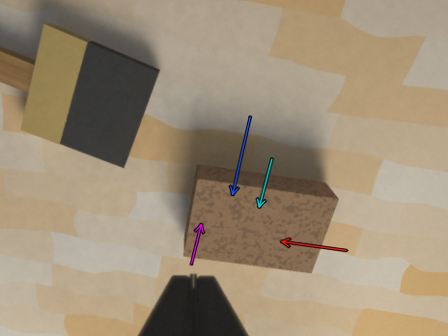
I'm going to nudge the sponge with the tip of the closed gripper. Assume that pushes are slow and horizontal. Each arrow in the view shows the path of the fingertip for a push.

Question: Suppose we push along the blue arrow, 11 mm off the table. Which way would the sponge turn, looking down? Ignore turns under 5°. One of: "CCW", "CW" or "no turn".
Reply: CCW
